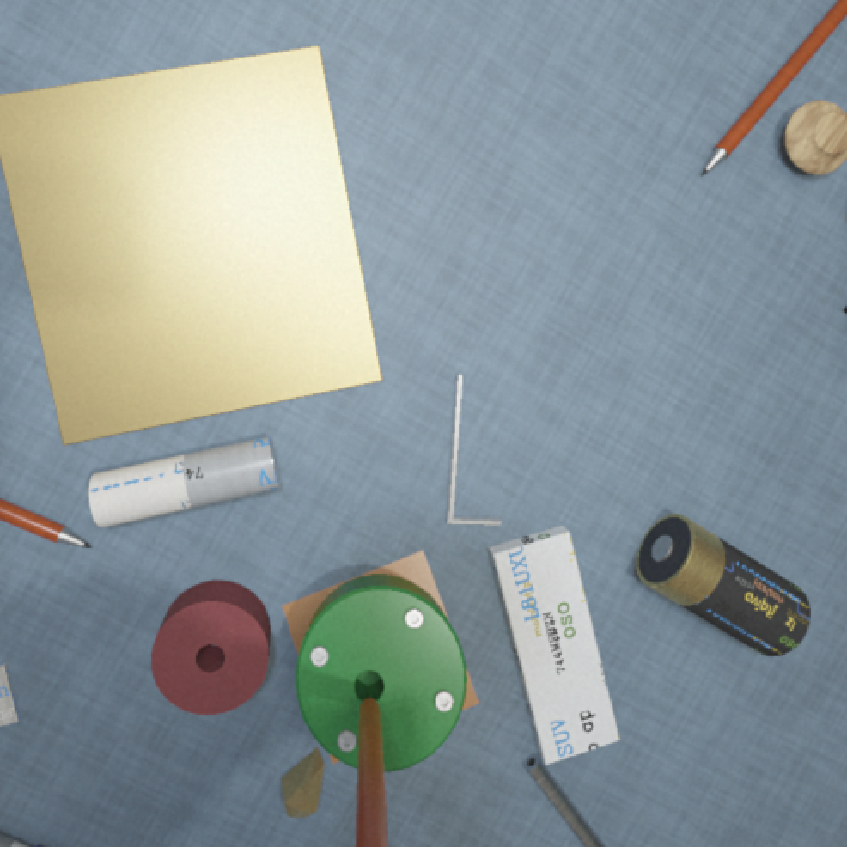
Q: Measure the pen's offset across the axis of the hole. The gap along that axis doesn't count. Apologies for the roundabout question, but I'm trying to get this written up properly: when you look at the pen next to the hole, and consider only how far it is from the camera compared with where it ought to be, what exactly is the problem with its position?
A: It's too far from the camera
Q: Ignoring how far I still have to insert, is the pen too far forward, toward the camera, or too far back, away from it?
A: It's too far back.
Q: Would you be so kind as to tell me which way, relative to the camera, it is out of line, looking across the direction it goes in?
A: Away from the camera
